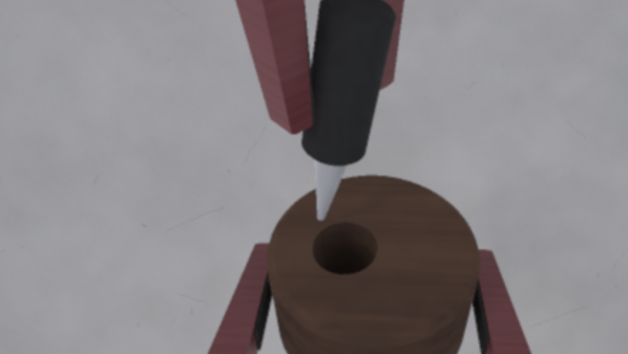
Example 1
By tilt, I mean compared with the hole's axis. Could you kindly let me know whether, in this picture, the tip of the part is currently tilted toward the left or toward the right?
The tip is tilted toward the left.

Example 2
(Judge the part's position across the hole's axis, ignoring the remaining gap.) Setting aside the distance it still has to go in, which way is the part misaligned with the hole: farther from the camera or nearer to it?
Farther

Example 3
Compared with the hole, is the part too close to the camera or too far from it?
Too far

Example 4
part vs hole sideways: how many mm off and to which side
5.9 mm, left

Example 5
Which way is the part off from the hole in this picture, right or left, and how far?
Left, 5.9 mm

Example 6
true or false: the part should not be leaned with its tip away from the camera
false
